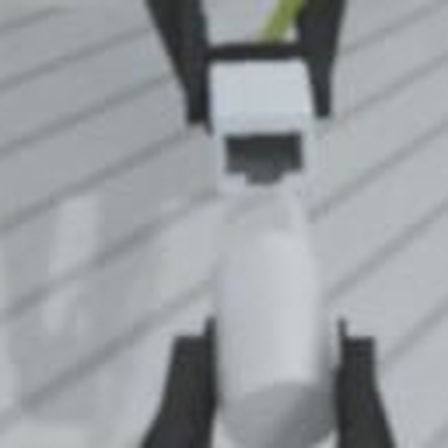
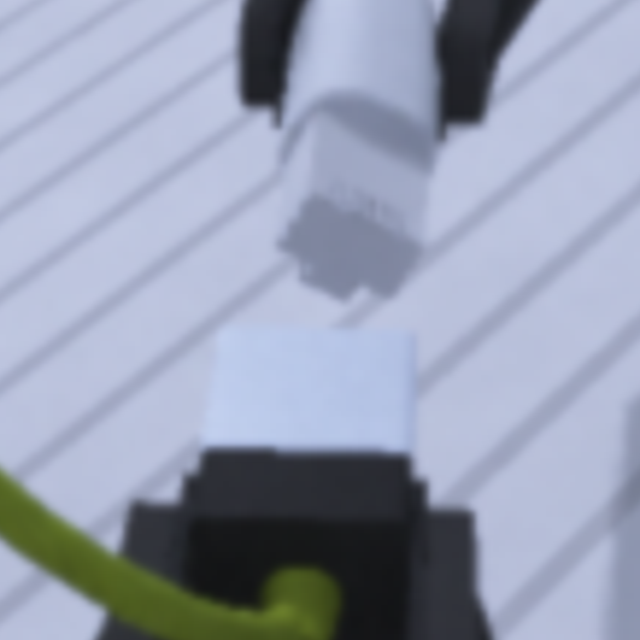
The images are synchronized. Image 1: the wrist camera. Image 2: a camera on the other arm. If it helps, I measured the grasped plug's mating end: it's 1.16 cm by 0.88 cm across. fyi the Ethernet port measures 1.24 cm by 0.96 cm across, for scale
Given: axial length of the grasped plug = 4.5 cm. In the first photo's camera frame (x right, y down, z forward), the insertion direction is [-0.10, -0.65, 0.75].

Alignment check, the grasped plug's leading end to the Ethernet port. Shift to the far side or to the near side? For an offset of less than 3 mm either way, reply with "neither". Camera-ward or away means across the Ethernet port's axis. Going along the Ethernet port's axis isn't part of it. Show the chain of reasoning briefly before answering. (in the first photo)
The first photo: tip at [260, 213], Ethernet port at [264, 153]
The second photo: tip at [350, 247], Ethernet port at [319, 402]
Let g be the gap along the axis, d the offset away from the first photo's camera, and s the offset to the right in the first photo
s ≈ -1.5 mm
In the first photo it looks 8.4 mm out along the axis: 0.51 g + 0.86 d + 0.01 s = 8.4
In the second photo it looks 13.8 mm out along the axis: 0.59 g - 0.8 d - 0.03 s = 13.8
Solving: g = 20.3 mm, d = -2.2 mm
So: neither

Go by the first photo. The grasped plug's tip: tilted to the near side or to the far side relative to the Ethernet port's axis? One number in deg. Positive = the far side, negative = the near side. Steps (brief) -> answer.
Tip at [260, 213]
30 mm back along its center line: [272, 343]
If it were straight, that would be at [272, 343]
The difference has a component of 0.0 px to the far side
At about 6.05 px/mm, that's 0.0 / 6.05 = 0.0 mm
Its rear end leans asin(0.0 / 30) = 0° that way
So: 0

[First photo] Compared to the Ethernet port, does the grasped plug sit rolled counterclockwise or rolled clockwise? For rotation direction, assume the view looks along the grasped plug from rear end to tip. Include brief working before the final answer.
Across its tip, its midline runs from [225, 229] to [295, 196]
Matched to the Ethernet port, that would run from [220, 215] to [299, 211]
So it's rolled about 27° counterclockwise
So: counterclockwise
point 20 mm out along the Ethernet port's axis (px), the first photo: [271, 223]
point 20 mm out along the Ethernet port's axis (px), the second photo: [331, 268]
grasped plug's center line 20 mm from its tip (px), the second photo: [359, 134]
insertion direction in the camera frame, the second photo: [-0.02, 0.68, -0.74]
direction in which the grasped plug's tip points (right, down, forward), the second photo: [-0.02, 0.68, -0.74]
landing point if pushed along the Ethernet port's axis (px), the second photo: [339, 382]
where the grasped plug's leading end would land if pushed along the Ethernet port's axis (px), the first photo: [253, 142]
